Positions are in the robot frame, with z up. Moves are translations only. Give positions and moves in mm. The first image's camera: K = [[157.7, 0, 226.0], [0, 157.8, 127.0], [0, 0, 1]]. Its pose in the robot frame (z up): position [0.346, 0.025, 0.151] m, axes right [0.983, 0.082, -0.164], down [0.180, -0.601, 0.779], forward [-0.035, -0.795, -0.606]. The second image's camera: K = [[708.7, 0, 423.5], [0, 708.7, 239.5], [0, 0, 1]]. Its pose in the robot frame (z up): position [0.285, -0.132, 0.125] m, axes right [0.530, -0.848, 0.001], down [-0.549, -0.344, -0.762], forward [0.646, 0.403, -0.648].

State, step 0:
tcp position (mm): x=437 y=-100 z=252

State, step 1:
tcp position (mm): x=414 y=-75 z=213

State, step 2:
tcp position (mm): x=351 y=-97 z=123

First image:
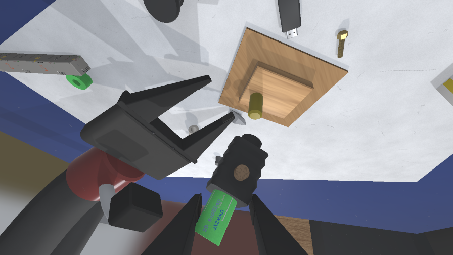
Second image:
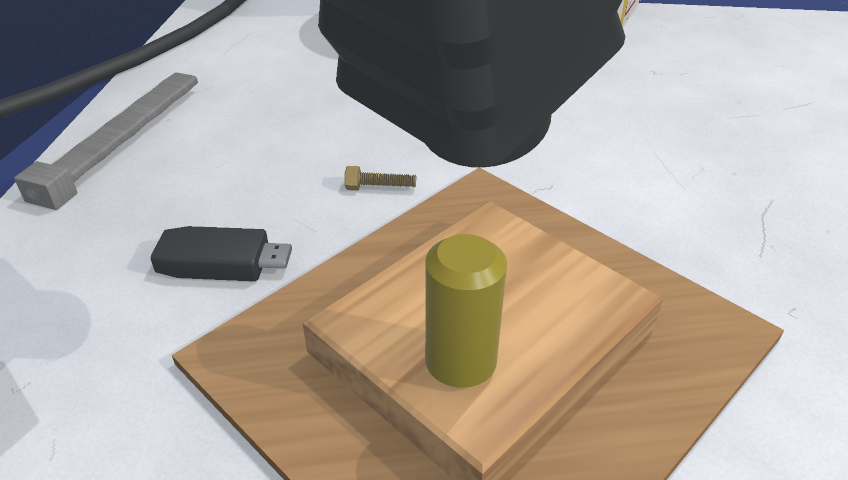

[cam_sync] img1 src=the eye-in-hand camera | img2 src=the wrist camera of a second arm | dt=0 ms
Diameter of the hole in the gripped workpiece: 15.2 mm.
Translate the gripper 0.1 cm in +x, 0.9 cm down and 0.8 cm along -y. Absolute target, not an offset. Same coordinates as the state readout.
x=352 y=-105 z=114
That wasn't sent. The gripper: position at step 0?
x=437 y=-100 z=252
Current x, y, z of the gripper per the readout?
x=351 y=-97 z=123
